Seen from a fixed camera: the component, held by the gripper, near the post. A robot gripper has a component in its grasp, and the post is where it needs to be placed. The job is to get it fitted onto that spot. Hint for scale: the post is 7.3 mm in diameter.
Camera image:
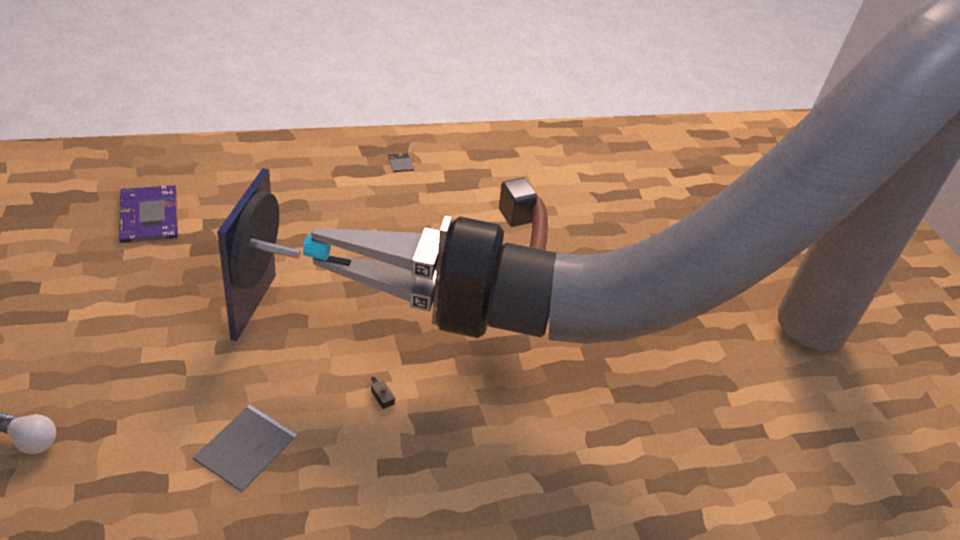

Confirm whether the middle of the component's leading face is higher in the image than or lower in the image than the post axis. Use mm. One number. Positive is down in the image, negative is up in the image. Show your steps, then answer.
Leading end at x=306, y=245, post at x=299, y=254
Gap along the axis ≈ 6.1 mm
Pushed straight on, it lands at x=299, y=243
Its miss has a component of 11.2 px up in the image
Scale that way ≈ 1.23 px/mm
Offset = 11.2 / 1.23 = 9.1 mm
Answer: -9.1

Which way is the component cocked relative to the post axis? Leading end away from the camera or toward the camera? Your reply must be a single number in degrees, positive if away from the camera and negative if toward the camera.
0

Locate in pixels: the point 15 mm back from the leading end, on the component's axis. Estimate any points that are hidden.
x=324, y=248

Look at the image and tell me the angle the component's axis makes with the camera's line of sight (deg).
74°

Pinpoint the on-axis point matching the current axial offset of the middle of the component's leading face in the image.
x=306, y=256

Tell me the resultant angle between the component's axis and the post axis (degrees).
2°
